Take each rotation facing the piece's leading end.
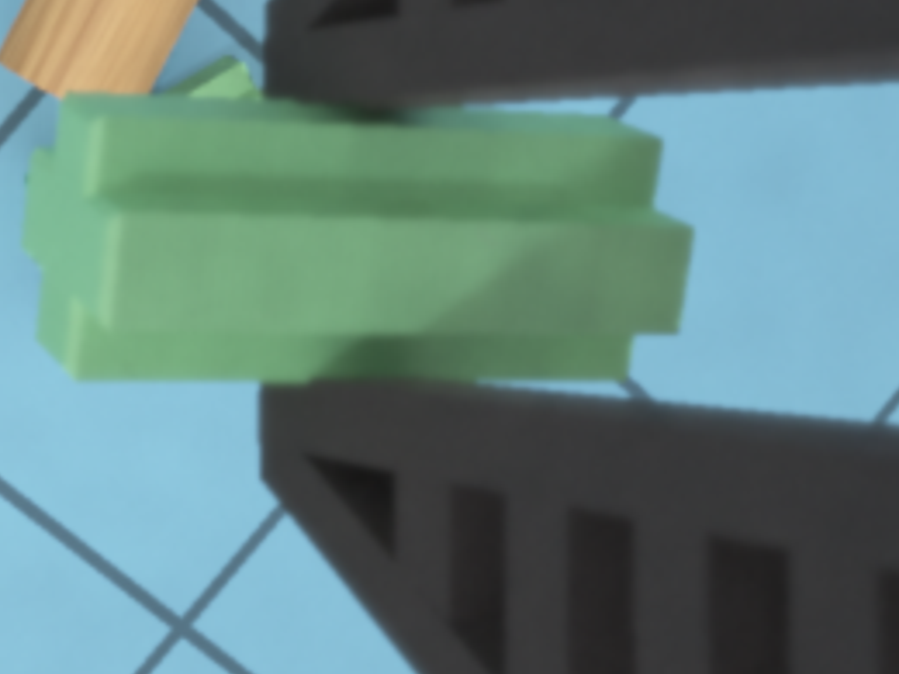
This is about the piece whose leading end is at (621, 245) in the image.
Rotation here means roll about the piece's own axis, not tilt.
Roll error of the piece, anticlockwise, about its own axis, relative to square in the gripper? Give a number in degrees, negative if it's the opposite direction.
15
